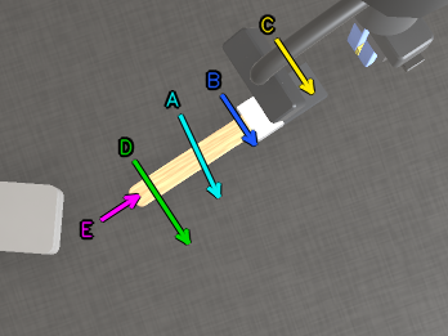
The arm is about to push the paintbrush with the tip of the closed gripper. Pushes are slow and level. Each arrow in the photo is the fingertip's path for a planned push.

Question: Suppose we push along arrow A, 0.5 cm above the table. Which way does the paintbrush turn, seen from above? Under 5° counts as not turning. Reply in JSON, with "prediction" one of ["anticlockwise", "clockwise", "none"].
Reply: {"prediction": "anticlockwise"}
